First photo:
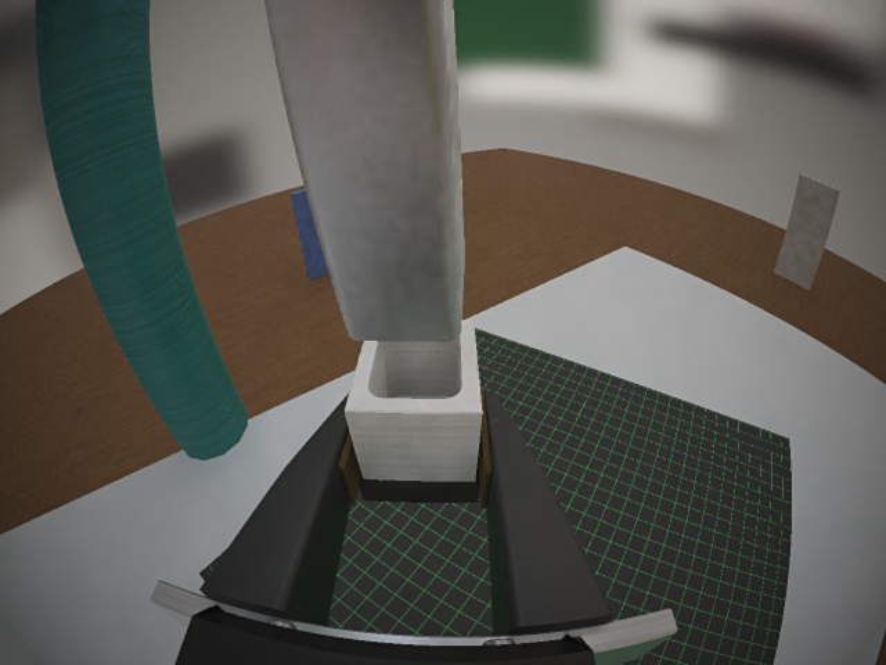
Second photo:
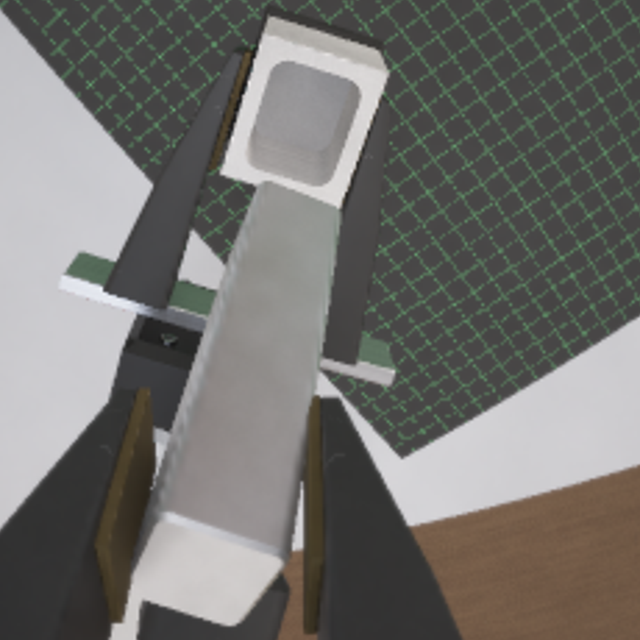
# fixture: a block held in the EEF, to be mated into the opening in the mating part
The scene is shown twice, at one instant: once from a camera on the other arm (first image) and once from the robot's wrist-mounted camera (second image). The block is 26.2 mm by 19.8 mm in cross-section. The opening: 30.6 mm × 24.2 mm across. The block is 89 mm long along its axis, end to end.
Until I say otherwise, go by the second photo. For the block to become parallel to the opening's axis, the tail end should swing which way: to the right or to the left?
Right
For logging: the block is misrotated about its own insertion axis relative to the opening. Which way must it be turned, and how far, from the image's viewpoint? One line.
counterclockwise 3.6 degrees
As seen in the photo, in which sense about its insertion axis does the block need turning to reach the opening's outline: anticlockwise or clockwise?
anticlockwise
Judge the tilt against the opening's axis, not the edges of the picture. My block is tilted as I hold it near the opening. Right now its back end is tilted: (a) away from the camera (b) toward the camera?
a
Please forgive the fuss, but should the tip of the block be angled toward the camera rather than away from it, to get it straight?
No
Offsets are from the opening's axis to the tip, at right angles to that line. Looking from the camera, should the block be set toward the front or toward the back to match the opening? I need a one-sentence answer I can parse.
It should be set toward the front.
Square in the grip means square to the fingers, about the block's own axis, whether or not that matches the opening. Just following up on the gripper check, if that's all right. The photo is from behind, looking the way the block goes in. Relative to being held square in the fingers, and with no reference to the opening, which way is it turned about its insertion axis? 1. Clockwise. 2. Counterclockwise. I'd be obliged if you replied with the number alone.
1
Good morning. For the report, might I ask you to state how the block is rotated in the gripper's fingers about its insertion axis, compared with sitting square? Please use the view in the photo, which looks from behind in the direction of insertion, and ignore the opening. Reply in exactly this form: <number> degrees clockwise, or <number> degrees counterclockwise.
19.0 degrees clockwise
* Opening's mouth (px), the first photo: (417, 358)
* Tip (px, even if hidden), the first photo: (411, 294)
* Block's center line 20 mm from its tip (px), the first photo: (398, 199)
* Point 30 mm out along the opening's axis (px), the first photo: (411, 258)
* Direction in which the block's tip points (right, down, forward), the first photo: [0.06, 0.70, 0.72]
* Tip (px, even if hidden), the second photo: (283, 236)
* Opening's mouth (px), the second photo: (302, 125)
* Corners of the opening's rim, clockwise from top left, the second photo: (275, 55), (366, 84), (328, 191), (241, 164)
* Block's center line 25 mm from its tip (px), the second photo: (266, 304)
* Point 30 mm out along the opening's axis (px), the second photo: (301, 164)
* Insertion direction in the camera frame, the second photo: [0.04, -0.44, 0.90]
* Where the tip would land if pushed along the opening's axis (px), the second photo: (287, 187)
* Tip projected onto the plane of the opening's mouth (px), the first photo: (418, 405)
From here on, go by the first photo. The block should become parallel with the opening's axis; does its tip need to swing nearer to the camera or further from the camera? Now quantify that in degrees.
9.8° nearer
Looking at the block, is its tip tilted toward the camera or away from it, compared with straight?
away
